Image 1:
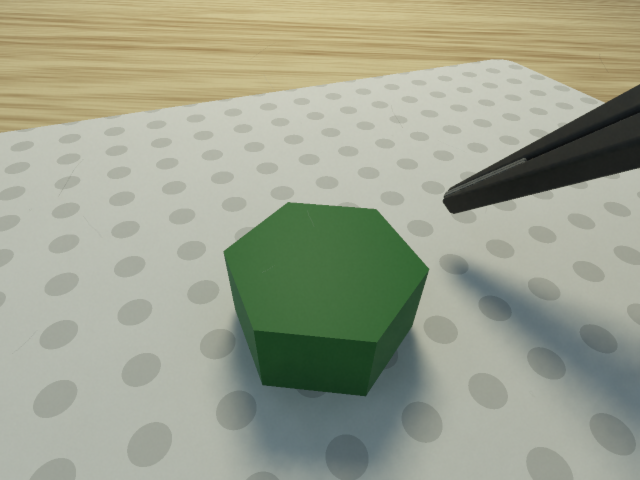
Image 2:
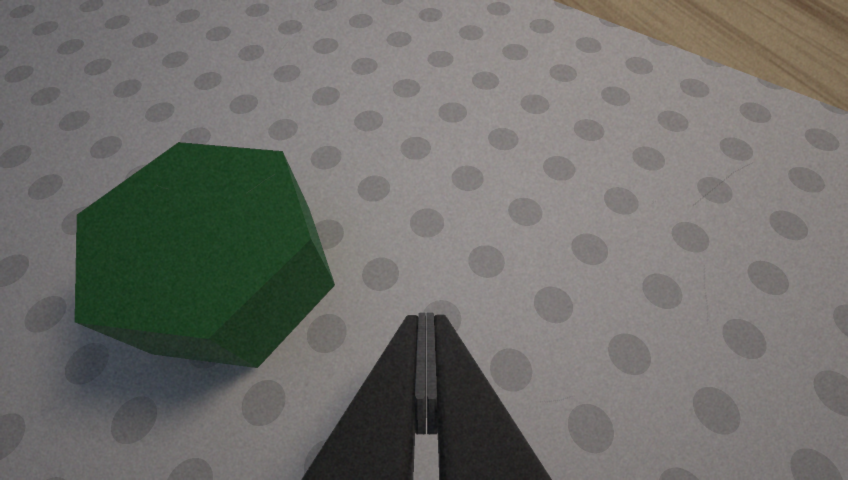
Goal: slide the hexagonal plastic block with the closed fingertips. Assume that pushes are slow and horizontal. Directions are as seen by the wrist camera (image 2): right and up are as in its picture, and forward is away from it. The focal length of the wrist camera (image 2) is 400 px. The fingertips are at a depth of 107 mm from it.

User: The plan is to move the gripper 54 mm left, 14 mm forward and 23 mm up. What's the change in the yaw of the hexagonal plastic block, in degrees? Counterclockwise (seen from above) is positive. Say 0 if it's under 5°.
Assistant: 7

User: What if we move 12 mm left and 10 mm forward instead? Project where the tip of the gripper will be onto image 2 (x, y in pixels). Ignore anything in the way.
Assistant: [383, 318]

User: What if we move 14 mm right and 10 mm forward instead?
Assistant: [472, 319]

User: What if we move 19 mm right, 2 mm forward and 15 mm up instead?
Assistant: [494, 271]
